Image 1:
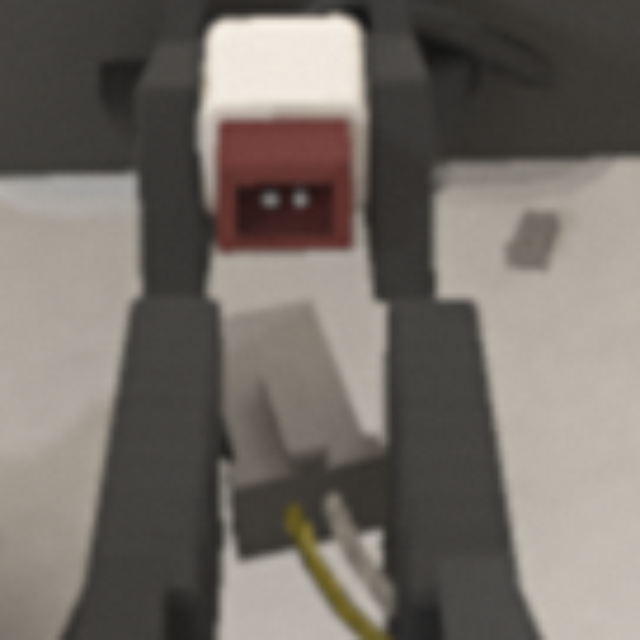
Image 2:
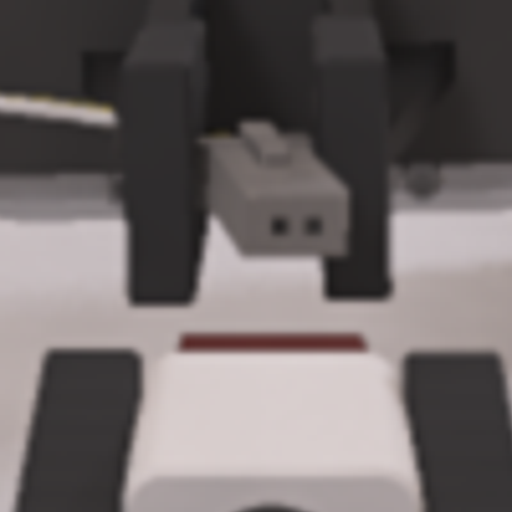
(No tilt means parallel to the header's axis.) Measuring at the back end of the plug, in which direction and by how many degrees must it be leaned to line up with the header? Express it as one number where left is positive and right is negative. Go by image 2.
-12.4°
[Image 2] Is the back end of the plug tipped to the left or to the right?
left
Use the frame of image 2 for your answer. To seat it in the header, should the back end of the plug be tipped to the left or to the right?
right
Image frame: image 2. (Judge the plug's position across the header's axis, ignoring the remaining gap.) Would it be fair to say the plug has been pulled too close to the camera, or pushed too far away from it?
pulled
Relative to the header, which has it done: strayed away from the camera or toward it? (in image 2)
toward
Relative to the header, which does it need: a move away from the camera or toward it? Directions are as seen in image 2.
away
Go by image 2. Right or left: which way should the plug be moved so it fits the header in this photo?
left
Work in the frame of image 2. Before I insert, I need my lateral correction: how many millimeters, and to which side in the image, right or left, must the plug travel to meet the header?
1.9 mm, left
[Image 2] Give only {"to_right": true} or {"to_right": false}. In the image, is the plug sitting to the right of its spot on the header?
{"to_right": true}
